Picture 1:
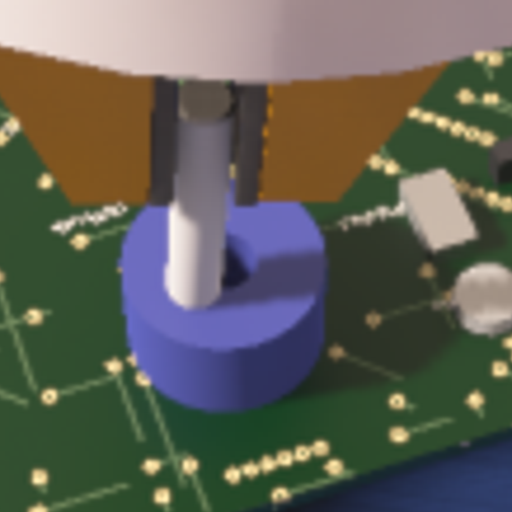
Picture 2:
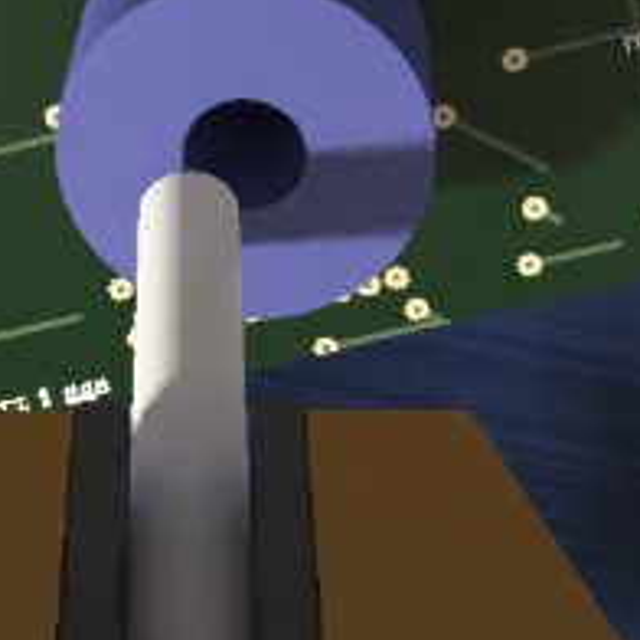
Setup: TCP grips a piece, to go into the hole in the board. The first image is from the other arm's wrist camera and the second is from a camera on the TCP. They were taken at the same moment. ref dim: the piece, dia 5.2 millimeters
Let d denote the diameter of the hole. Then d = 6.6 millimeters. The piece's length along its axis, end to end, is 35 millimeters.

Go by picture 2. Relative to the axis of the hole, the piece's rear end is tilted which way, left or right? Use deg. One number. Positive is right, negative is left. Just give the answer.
3.9

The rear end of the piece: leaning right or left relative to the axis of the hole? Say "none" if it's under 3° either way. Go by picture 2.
right

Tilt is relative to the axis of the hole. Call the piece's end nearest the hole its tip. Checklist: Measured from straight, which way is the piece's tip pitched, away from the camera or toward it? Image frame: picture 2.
The tip is pitched 4.3° toward the camera.

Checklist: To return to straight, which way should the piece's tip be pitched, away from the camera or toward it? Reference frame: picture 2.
The tip should be pitched 4.3° away from the camera.

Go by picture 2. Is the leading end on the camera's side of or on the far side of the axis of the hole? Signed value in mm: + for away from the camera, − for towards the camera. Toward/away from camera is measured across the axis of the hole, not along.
3

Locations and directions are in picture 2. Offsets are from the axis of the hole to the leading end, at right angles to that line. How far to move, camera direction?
3 mm toward the camera.
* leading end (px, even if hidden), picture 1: [193, 286]
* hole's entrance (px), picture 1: [222, 261]
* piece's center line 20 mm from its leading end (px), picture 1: [200, 184]
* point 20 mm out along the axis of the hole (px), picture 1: [217, 143]
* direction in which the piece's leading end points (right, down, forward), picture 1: [0.02, 0.49, 0.87]
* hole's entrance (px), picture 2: [244, 155]
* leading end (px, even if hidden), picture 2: [189, 208]
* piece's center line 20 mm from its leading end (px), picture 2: [189, 460]
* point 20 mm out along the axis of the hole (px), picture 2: [227, 368]
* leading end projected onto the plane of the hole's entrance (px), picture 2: [189, 205]
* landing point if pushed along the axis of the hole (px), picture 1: [194, 288]
